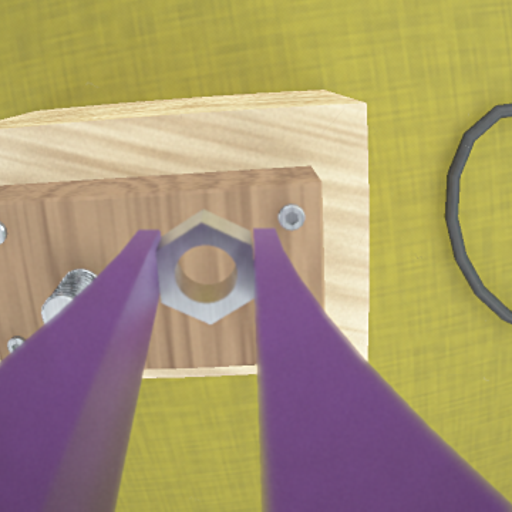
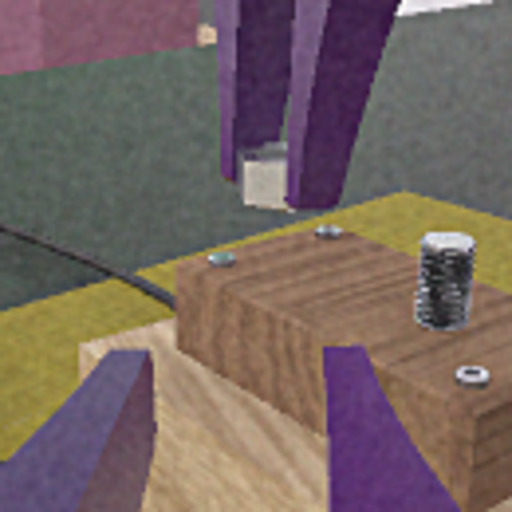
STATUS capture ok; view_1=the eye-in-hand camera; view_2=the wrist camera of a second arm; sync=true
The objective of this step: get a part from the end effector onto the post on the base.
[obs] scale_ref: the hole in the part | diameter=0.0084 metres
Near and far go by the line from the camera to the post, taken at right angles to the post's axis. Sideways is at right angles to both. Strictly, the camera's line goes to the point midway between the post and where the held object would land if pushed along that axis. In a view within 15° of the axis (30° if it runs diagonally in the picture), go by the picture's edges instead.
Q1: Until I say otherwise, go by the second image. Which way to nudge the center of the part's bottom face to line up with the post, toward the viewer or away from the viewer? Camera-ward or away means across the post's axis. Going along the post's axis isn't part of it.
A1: toward
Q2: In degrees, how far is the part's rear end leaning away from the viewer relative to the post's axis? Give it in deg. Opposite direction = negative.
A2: 1
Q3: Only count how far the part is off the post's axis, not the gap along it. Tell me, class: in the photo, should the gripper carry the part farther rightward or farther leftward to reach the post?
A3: It should carry it farther rightward.
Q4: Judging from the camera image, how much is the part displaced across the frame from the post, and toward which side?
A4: 24 mm toward the left
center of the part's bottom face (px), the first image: (207, 257)
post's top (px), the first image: (63, 318)
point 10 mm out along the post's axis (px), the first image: (44, 347)
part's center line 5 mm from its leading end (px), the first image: (206, 270)
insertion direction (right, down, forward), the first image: [-0.01, -0.19, 0.98]
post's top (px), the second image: (448, 240)
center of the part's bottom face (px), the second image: (284, 198)
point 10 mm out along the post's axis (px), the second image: (454, 171)
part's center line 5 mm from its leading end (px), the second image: (284, 165)
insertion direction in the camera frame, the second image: [-0.04, 0.94, 0.33]
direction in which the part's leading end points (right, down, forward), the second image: [-0.02, 0.95, 0.31]
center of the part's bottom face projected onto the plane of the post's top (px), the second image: (283, 209)
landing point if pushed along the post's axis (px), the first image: (208, 253)
